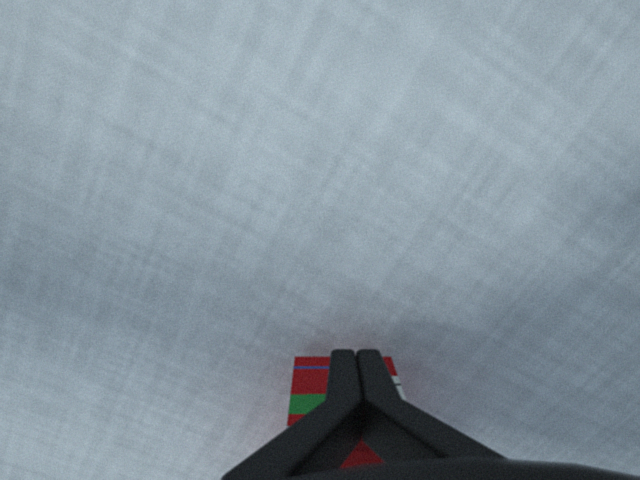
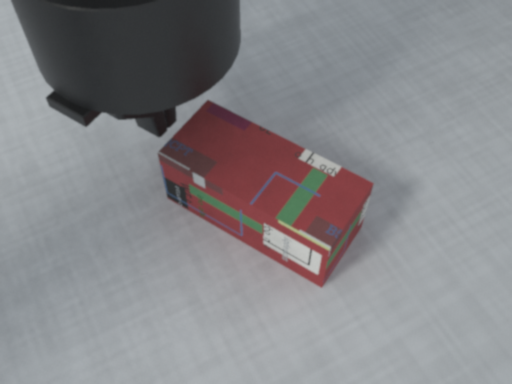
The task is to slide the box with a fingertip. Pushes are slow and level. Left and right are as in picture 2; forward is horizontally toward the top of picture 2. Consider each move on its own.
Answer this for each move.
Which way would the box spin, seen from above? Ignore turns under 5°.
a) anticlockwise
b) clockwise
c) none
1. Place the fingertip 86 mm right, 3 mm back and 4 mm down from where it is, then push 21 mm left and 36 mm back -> b
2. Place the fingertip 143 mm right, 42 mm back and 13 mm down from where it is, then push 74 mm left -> b
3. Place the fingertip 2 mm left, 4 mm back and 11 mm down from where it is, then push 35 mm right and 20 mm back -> c
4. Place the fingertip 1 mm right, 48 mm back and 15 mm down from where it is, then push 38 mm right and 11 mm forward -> b
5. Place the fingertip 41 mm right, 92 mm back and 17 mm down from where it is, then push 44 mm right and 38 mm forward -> a
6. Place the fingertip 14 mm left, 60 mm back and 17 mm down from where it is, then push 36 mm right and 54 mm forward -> b
